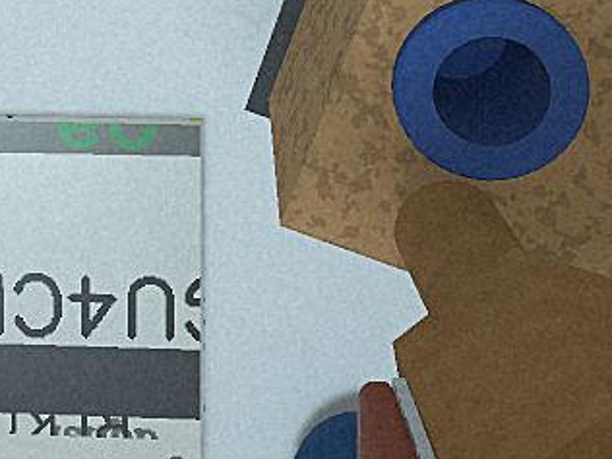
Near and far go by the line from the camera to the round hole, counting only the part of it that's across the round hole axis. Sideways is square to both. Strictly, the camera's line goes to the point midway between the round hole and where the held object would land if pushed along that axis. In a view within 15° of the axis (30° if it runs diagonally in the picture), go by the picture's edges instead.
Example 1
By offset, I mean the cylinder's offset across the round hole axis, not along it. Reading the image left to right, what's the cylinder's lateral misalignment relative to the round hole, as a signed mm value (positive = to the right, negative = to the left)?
-11.4 mm
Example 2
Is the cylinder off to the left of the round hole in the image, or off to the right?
It's off to the left.
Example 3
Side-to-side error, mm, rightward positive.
-11.4 mm
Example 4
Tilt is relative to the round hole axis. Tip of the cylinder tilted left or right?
Left
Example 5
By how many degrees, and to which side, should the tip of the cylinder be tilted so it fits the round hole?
5° to the right
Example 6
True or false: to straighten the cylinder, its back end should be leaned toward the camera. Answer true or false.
true
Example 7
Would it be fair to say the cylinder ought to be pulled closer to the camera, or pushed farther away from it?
pulled
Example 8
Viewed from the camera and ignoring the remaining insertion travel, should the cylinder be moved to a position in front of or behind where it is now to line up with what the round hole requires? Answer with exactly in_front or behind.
in_front
